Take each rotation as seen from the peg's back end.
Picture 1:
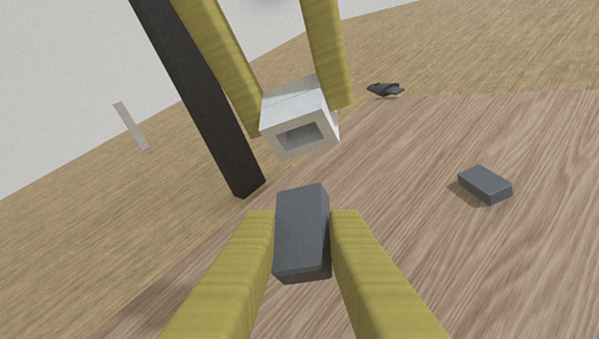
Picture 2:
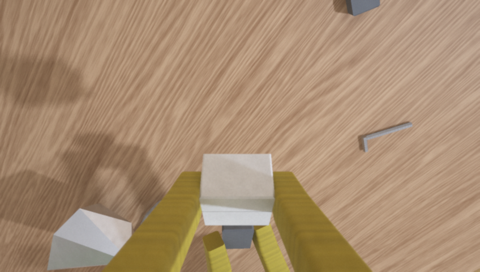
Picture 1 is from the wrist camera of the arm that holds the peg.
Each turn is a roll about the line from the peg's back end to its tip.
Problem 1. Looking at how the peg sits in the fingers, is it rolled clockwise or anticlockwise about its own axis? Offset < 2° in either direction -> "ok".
anticlockwise
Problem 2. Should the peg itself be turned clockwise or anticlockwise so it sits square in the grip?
clockwise
